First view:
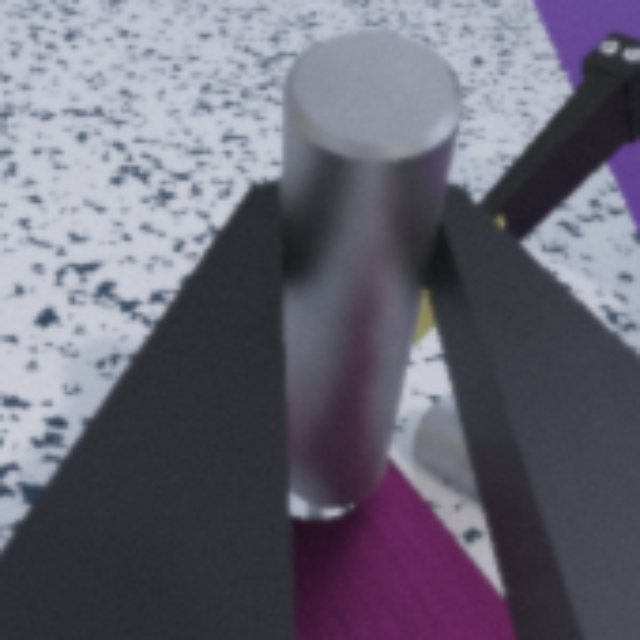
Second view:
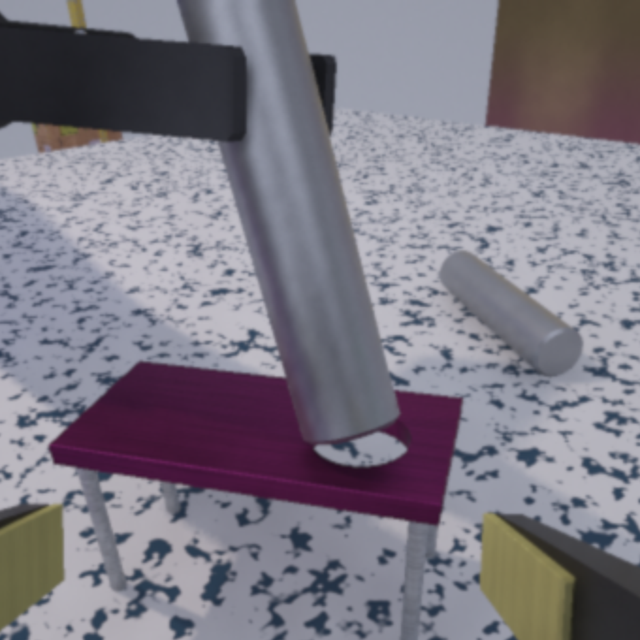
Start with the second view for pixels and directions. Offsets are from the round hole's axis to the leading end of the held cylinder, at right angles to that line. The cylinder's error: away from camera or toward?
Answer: Toward the camera.
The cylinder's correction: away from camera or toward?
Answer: Away from the camera.
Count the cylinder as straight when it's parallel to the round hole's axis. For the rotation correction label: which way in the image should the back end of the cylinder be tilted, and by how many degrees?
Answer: Right, 15.2°
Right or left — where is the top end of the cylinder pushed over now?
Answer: It is pushed over to the left.
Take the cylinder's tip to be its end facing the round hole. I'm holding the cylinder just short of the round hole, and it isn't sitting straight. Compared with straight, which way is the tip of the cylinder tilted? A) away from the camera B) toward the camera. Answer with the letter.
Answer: B
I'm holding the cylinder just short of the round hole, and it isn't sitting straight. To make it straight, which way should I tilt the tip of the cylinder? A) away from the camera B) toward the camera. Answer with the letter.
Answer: A
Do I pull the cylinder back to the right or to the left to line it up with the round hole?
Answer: right
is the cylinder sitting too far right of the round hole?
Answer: no
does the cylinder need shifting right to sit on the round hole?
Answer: yes
